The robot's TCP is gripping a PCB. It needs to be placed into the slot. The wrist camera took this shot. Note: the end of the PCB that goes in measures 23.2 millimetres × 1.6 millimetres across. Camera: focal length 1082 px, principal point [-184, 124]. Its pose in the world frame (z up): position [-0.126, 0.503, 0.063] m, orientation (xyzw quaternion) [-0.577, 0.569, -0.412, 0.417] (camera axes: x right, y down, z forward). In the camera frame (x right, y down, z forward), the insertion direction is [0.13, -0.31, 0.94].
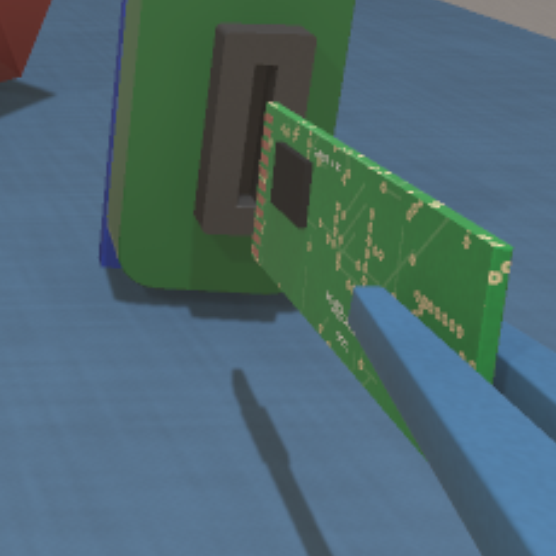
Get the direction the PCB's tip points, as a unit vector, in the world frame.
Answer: [0.99, -0.11, -0.12]
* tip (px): [263, 179]
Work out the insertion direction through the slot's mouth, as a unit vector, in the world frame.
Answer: [0.99, -0.11, 0.00]
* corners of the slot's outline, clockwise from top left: [256, 65], [278, 66], [258, 207], [237, 206]
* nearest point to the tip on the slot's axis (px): [299, 190]
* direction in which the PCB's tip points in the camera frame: [0.12, -0.20, 0.97]
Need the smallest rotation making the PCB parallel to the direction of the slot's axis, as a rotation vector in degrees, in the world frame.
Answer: [-1, -7, 0]
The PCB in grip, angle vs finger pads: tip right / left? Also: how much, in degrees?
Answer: right, 7°
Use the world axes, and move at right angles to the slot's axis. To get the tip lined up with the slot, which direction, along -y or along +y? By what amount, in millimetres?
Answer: -y, 5.2 mm
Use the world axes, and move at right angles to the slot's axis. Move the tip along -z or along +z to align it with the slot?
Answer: -z
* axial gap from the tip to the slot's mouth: 24.0 mm
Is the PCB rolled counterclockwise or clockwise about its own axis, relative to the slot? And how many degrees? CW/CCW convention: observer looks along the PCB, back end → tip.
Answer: 0°
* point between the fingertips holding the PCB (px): [394, 300]
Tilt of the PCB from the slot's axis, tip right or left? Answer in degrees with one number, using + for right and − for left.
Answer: 0
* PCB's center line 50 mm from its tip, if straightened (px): [390, 351]
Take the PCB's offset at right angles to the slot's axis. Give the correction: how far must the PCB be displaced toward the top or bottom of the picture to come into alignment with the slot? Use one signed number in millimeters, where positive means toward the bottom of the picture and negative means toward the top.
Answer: +1.5 mm
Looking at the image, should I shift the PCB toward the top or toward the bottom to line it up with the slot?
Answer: Shift it toward the bottom of the image.
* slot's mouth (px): [257, 137]
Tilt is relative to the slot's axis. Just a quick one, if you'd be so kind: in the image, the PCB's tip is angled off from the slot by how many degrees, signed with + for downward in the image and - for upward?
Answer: +7°
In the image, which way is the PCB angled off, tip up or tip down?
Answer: Tip down
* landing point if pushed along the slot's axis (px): [226, 128]
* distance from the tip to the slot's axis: 5.4 mm
